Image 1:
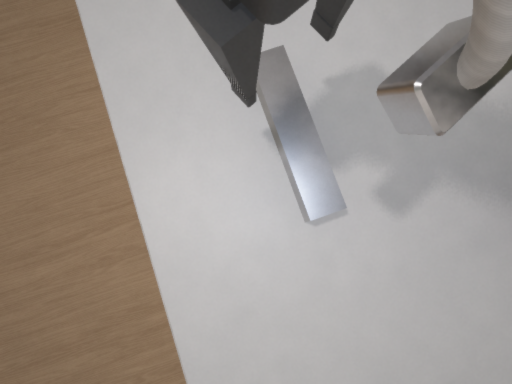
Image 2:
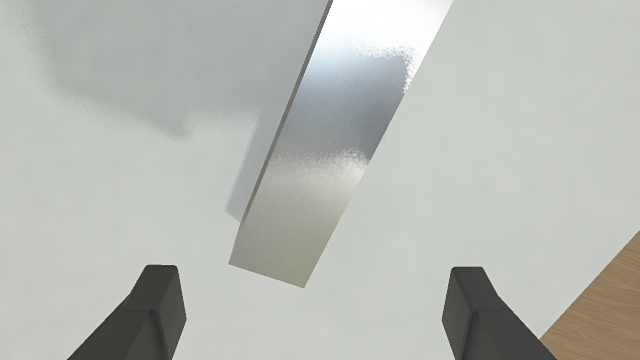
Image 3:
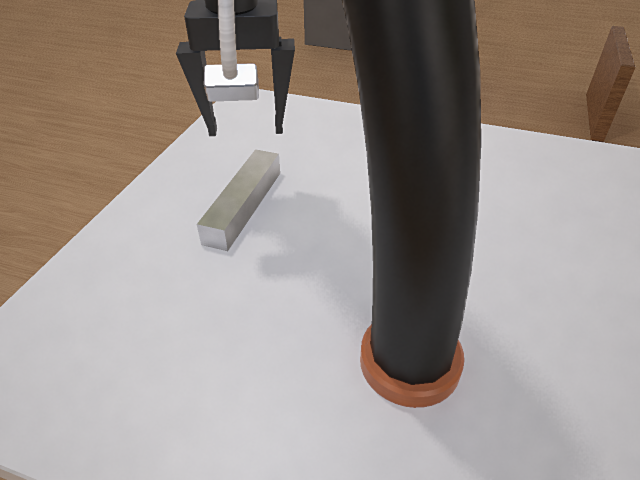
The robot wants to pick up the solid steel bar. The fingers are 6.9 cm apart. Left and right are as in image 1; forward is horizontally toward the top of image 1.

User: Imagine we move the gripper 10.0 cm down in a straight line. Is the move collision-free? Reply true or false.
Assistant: false
